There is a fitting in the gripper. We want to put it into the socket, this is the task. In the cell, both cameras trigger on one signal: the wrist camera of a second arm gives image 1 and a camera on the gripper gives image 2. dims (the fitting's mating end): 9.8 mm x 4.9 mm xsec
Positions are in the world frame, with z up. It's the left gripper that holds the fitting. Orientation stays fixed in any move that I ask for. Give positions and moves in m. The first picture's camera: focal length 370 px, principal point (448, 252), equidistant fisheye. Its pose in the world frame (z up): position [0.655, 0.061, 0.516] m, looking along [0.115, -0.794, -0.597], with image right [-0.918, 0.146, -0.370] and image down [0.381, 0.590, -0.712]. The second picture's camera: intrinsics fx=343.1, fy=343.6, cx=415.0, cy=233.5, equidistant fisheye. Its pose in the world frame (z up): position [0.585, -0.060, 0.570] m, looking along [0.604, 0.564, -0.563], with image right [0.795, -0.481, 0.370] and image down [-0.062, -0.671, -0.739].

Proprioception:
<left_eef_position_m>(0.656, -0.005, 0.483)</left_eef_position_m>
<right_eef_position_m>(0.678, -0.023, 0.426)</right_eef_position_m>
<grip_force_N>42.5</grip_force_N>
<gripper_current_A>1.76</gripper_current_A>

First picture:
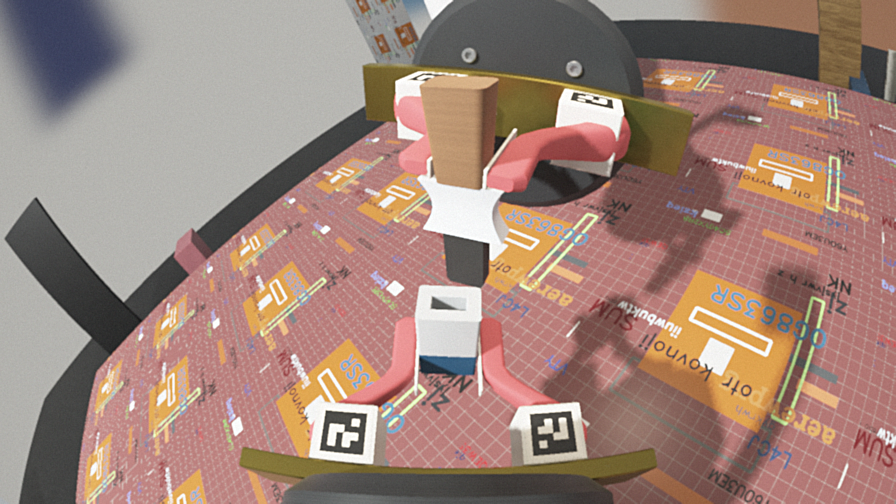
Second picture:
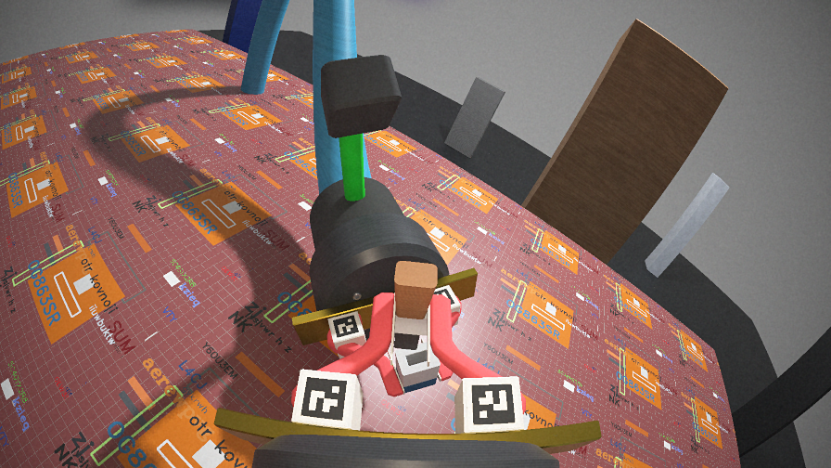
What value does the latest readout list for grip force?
42.5 N
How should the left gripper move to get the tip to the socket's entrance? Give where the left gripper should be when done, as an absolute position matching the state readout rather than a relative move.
(0.664, -0.009, 0.474)
